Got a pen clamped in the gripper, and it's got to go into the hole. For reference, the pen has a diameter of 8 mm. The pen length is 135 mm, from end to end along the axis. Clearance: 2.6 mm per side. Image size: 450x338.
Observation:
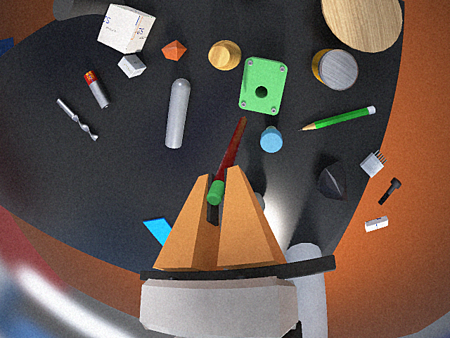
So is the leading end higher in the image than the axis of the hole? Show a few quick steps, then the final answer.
Leading end at (244, 116), hole at (261, 92)
Gap along the axis ≈ 13.9 mm
Pushed straight in, it lands at (246, 112)
Its miss has a component of 21.9 px toward the bottom of the picture
Scale that way ≈ 0.88 px/mm
Offset = 21.9 / 0.88 = 24.9 mm
Final answer: No
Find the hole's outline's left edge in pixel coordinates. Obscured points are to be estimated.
(255, 91)
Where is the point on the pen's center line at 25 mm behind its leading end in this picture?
(241, 124)
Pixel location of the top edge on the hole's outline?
(261, 86)
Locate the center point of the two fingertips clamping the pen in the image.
(221, 173)
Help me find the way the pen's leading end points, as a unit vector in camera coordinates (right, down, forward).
[0.20, -0.53, 0.82]
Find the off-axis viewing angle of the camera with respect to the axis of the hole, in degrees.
11
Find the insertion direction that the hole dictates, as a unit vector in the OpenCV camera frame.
[0.20, -0.53, 0.82]
